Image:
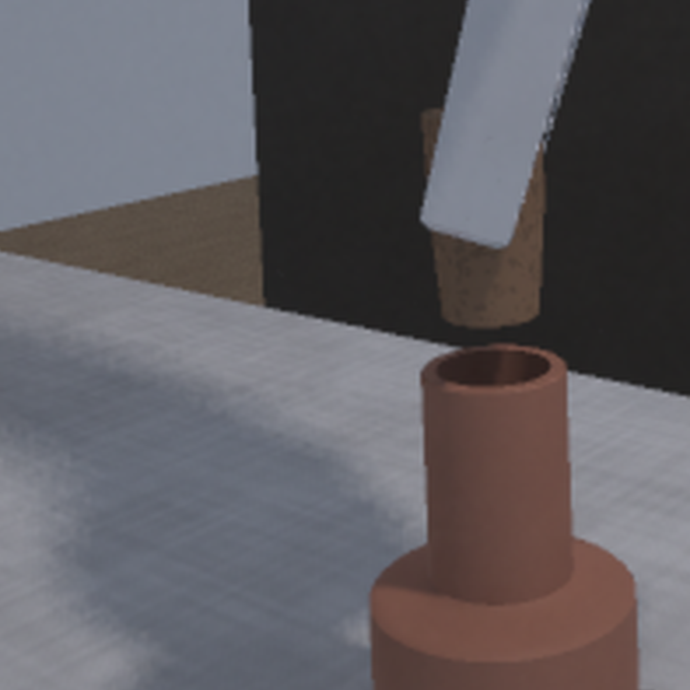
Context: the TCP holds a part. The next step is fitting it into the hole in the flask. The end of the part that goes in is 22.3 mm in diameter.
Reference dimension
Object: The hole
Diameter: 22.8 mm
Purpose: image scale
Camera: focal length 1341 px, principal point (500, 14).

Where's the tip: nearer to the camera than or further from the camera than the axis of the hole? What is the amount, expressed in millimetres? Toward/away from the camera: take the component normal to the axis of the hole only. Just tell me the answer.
further, 0.1 mm
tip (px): (490, 313)
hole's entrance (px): (493, 367)
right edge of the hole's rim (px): (551, 364)
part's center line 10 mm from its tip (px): (488, 262)
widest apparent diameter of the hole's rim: 116 px
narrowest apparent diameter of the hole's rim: 38 px
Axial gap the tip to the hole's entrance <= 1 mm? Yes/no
no
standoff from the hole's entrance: 10.8 mm
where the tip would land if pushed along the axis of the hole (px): (493, 367)
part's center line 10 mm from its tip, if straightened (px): (488, 262)
